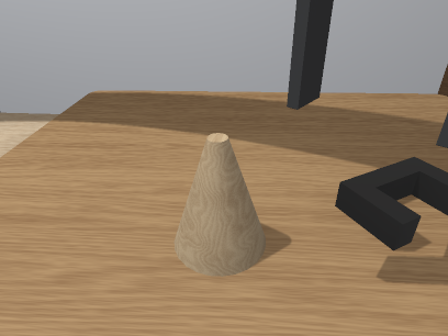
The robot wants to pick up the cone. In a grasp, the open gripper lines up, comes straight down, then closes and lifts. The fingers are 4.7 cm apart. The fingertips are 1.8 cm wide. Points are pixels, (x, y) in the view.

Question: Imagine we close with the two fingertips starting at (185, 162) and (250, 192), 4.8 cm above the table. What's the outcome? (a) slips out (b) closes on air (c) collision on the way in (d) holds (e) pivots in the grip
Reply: d
